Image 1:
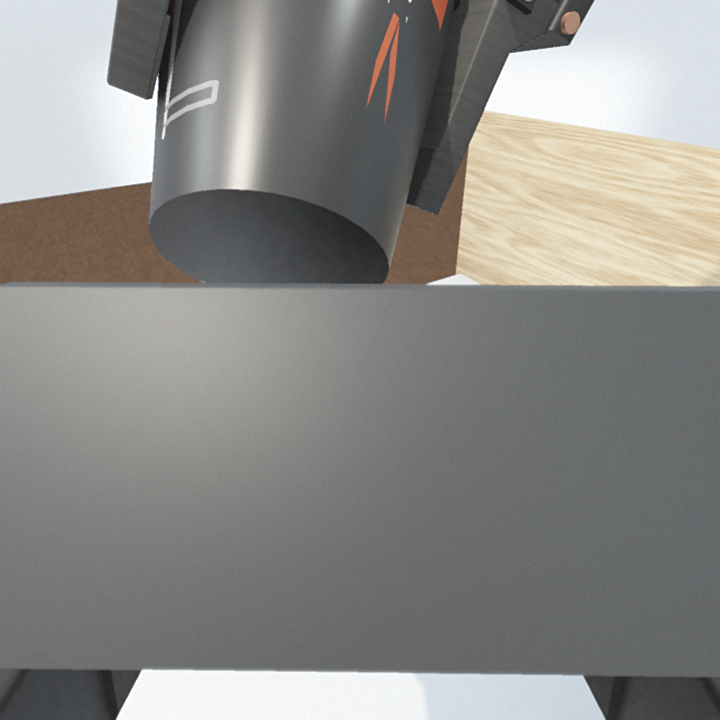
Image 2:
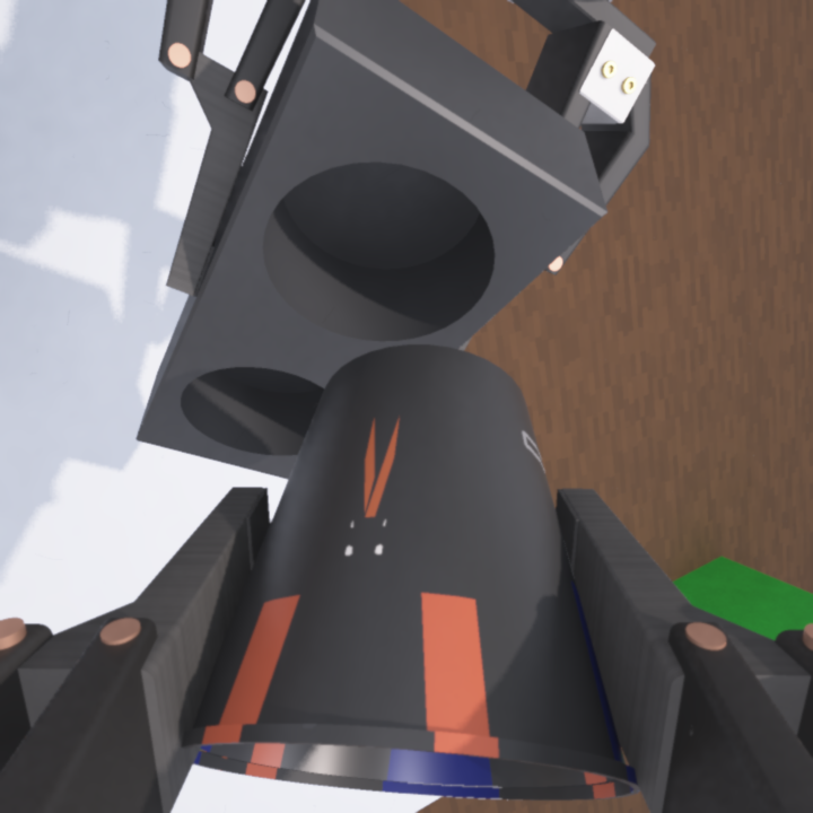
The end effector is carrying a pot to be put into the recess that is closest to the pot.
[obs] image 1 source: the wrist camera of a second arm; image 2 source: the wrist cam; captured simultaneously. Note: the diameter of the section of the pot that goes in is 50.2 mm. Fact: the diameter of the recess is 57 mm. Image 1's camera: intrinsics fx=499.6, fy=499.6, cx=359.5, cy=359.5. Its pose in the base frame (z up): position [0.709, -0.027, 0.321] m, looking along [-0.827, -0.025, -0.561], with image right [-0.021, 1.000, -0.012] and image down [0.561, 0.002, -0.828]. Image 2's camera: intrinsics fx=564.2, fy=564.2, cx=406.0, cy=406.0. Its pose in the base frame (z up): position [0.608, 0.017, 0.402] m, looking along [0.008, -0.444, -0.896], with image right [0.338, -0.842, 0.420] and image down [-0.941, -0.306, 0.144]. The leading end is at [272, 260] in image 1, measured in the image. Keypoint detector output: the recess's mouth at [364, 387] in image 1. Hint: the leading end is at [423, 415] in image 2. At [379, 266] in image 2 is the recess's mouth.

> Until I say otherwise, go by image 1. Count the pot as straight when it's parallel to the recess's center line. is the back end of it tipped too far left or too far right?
right
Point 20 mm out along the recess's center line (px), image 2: [376, 327]
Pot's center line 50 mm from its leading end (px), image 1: [301, 75]
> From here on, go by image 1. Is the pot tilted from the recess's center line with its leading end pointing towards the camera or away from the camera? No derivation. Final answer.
Away
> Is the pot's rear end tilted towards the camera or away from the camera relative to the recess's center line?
Towards
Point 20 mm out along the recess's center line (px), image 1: [365, 283]
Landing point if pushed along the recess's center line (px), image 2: [422, 321]
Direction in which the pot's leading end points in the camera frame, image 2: [0.06, -0.79, 0.61]
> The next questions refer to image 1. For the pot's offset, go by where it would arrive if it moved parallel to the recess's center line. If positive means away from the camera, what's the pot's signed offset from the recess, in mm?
+13.3 mm
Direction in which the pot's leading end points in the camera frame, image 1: [-0.09, 0.96, -0.28]
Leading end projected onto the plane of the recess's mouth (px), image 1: [262, 401]
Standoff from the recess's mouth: 31.0 mm
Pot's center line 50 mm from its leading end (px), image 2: [411, 621]
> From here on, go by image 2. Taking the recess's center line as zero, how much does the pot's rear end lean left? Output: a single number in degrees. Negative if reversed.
3
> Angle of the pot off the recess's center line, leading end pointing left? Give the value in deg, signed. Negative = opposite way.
-3
